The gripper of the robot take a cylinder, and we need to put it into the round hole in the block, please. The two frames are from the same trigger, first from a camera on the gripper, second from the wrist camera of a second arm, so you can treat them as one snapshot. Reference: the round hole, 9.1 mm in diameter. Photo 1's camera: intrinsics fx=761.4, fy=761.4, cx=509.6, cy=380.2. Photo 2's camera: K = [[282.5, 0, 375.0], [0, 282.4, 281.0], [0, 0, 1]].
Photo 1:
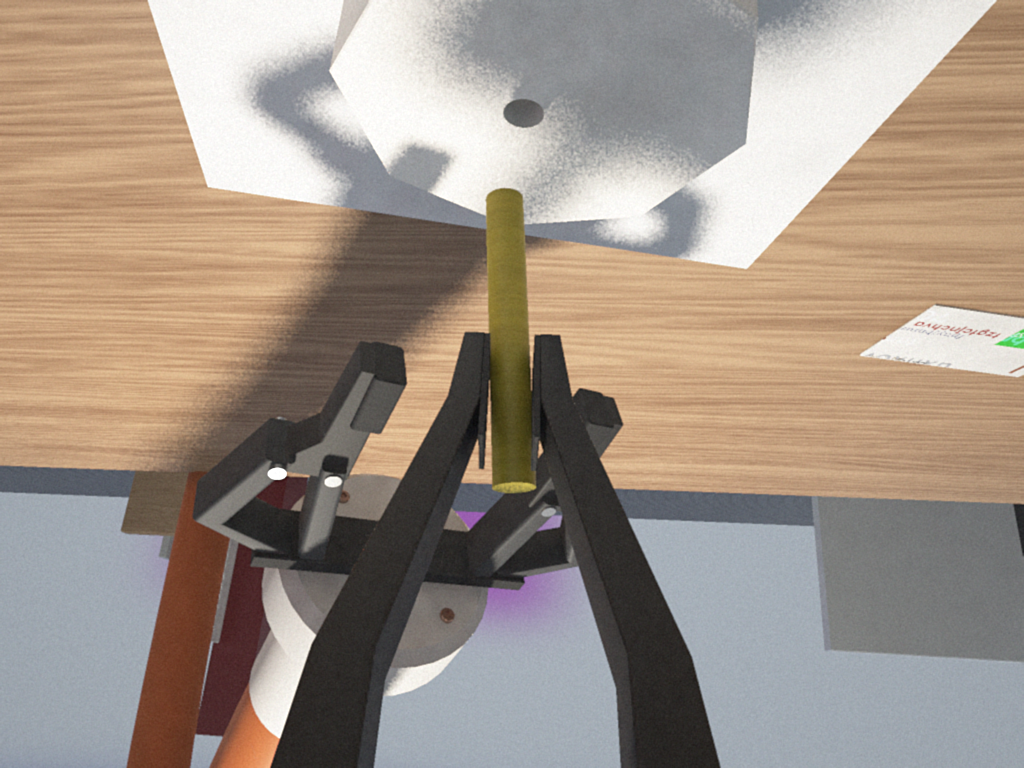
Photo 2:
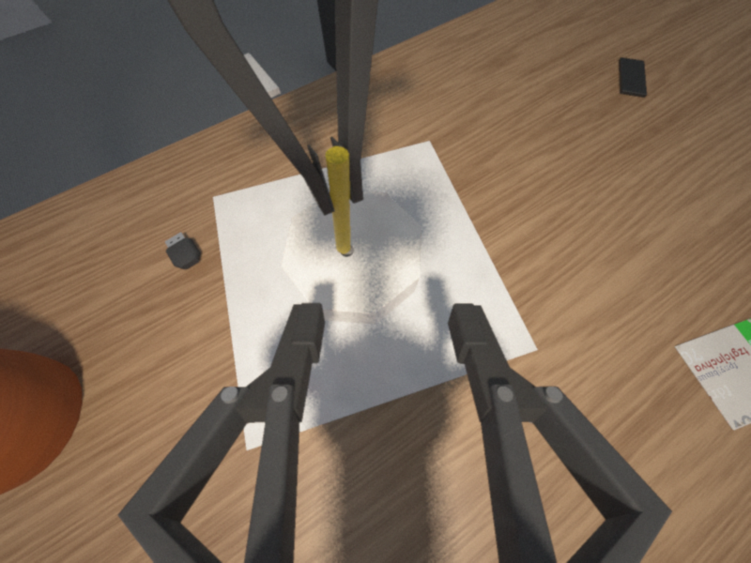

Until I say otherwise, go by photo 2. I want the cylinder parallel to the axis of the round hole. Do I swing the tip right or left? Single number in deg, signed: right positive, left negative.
5
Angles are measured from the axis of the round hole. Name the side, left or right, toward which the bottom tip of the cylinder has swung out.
left
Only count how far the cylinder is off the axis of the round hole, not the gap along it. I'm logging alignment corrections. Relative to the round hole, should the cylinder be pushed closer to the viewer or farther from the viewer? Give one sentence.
It should be pushed farther from the viewer.
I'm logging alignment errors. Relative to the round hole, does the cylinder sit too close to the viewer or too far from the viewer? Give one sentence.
It sits too close to the viewer.
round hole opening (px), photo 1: (523, 113)
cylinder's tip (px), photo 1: (504, 199)
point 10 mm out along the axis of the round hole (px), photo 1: (521, 150)
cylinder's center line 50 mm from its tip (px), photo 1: (511, 414)
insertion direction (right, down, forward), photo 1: [0.06, -0.93, 0.37]
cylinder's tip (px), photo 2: (343, 247)
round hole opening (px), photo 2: (346, 250)
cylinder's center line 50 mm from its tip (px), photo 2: (339, 184)
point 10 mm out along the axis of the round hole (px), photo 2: (345, 242)
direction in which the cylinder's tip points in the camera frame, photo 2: [-0.07, 0.39, 0.92]
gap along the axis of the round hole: 17.9 mm
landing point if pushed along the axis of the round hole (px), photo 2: (347, 260)
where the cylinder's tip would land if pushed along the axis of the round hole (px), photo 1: (509, 133)
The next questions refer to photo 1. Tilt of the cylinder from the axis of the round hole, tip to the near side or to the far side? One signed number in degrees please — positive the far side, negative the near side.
0
